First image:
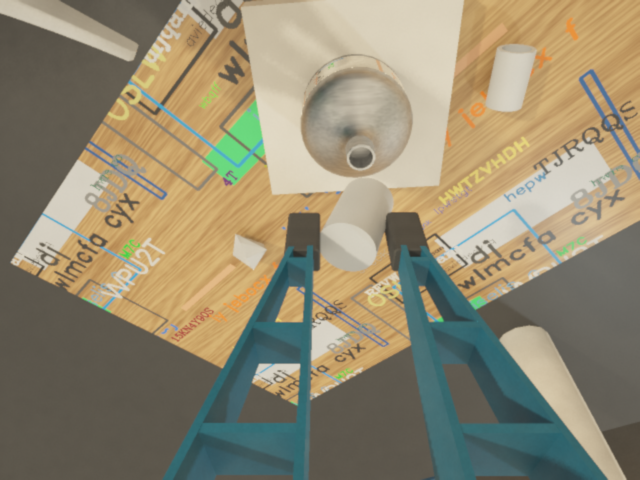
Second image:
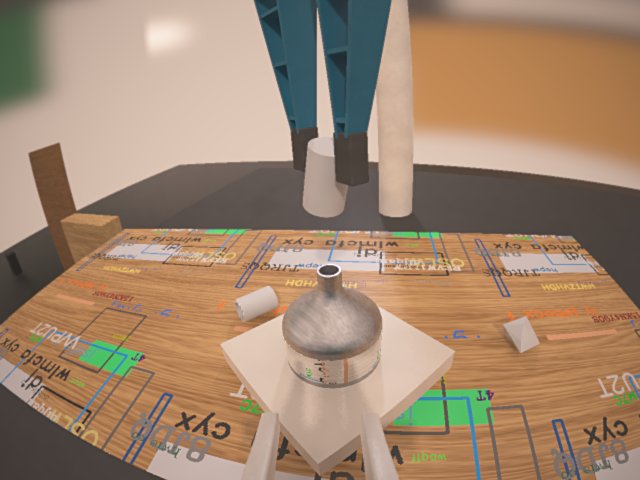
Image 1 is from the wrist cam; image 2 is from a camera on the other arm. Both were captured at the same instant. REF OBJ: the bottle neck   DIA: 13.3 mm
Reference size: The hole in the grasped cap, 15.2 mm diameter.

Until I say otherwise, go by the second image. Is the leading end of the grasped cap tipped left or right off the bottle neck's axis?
left

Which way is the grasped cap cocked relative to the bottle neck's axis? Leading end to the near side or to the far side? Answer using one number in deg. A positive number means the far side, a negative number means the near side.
16
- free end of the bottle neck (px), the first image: [361, 158]
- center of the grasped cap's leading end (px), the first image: [367, 200]
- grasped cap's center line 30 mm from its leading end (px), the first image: [347, 246]
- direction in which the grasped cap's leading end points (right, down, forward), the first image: [0.32, -0.58, 0.75]
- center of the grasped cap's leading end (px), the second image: [323, 205]
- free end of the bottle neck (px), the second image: [328, 270]
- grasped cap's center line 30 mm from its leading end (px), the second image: [330, 148]
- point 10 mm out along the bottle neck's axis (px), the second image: [327, 253]
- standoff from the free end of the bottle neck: 36.4 mm
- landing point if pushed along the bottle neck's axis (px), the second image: [327, 270]
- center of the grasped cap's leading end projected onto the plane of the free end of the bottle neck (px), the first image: [361, 156]
